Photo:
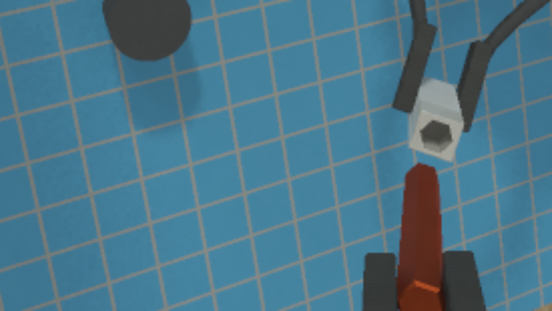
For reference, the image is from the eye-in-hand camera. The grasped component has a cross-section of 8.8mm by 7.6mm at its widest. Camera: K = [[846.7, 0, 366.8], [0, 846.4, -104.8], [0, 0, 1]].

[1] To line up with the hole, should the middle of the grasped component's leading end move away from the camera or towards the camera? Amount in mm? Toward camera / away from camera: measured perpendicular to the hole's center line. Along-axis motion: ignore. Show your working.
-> Tip at (422,179), hole at (436,136)
Gap along the axis ≈ 18.6 mm
Pushed straight in, it lands at (420,155)
Its miss has a component of 17.6 px away from the camera
Scale that way ≈ 3.73 px/mm
Offset = 17.6 / 3.73 = 4.7 mm
Answer: 4.7 mm towards
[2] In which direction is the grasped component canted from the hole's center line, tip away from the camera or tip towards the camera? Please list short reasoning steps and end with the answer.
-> If it were straight, the grasped component would be seen about 19° from end-on
It's seen about 17° from end-on
Its tail end leans 19 - 17 = 2° towards the camera, so its tip points away from the camera
Answer: Away
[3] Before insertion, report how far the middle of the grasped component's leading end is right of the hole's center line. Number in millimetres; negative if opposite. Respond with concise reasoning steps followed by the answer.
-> Tip at (422,179), hole at (436,136)
Gap along the axis ≈ 18.6 mm
Pushed straight in, it lands at (420,155)
Its miss has a component of 17.3 px left
Scale that way ≈ 3.74 px/mm
Offset = 17.3 / 3.74 = 4.6 mm
Answer: -4.6
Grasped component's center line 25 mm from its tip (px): (421,214)
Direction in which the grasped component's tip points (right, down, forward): [0.07, 0.03, 1.00]
